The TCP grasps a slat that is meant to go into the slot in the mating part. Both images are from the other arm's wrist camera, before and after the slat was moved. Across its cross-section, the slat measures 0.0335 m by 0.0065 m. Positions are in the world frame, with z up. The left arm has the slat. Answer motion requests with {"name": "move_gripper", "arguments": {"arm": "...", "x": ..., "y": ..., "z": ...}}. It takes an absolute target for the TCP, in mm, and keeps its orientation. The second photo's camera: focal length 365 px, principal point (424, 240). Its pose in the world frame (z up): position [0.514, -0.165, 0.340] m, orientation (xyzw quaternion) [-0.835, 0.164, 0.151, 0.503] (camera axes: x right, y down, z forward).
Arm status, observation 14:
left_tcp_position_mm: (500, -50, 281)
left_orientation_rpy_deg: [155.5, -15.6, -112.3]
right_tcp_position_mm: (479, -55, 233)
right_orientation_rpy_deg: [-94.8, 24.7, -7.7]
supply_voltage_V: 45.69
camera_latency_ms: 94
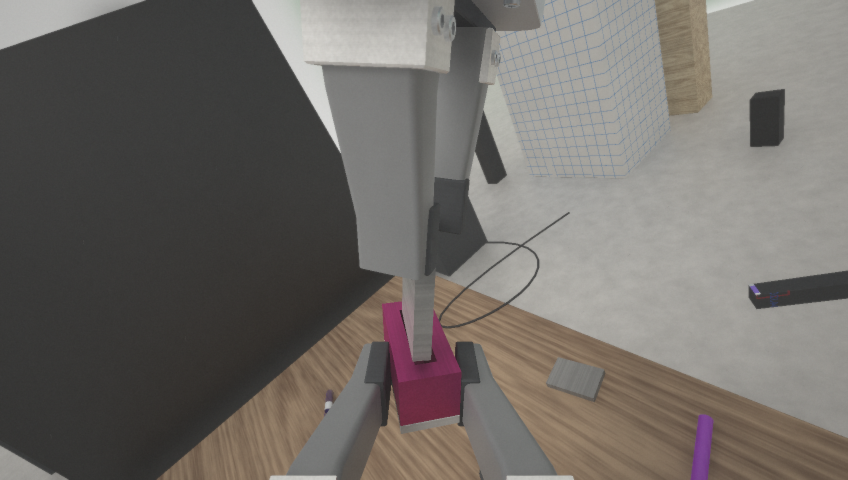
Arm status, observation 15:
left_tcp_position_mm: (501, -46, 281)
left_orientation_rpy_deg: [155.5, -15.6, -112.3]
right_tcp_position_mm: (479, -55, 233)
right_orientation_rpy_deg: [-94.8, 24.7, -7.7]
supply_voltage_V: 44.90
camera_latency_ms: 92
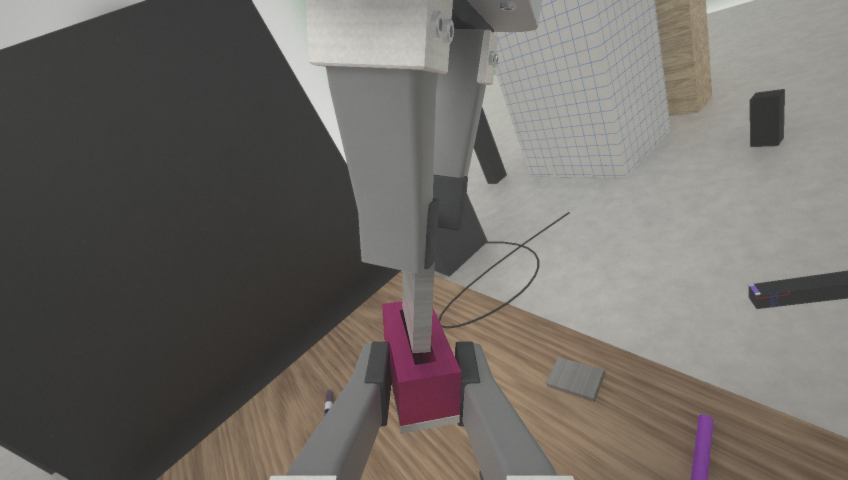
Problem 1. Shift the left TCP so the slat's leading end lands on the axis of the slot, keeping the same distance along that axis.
{"name": "move_gripper", "arguments": {"arm": "left", "x": 501, "y": -49, "z": 281}}
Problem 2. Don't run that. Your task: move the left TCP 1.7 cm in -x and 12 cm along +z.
{"name": "move_gripper", "arguments": {"arm": "left", "x": 484, "y": -46, "z": 401}}
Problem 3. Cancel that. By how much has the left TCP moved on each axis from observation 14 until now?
(1, 4, 0)
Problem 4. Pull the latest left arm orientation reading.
[155.5, -15.6, -112.3]
